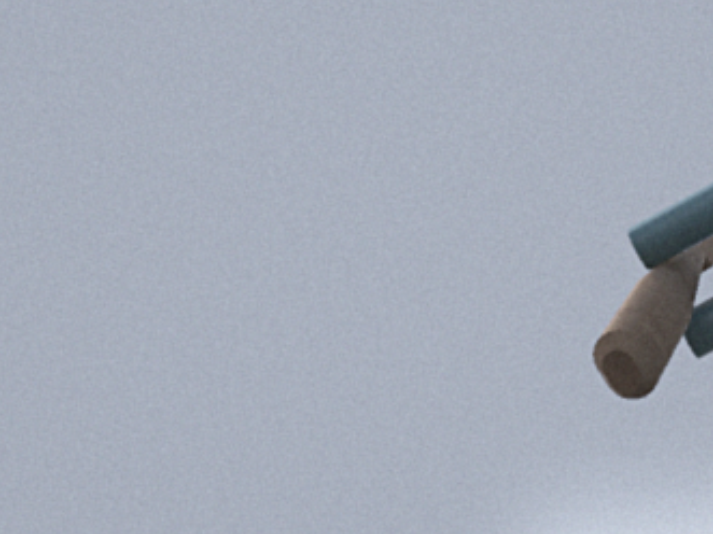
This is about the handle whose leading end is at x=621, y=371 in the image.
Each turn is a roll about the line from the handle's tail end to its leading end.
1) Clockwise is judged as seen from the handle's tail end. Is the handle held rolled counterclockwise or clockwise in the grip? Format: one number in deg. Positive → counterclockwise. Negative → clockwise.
-4
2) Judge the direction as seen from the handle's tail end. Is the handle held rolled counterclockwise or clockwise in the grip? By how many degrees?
4° clockwise
